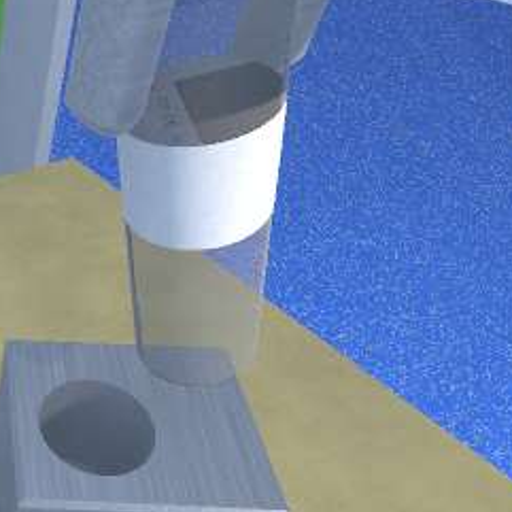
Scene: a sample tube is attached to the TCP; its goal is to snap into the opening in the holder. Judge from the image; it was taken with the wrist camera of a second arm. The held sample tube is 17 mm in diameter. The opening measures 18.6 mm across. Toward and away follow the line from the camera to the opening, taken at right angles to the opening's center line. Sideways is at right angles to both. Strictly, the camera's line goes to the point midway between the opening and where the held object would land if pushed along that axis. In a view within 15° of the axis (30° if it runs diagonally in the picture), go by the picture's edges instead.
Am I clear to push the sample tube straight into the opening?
No. Tilt the sample tube's back end 14.4 degrees right and 10.0 degrees farther from the camera, pivoting on its leading end. Shift the sample tube 0.9 cm left and 1.3 cm closer to the camera. Then guide it straight in.
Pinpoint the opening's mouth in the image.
(96, 424)
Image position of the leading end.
(193, 345)
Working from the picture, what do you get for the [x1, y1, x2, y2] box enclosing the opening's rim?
[38, 379, 155, 476]
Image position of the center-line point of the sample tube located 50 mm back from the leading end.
(197, 40)
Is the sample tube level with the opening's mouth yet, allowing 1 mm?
no
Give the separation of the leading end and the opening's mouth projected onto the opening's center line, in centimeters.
1.2 cm
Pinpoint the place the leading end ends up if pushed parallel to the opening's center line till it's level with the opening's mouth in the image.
(171, 393)
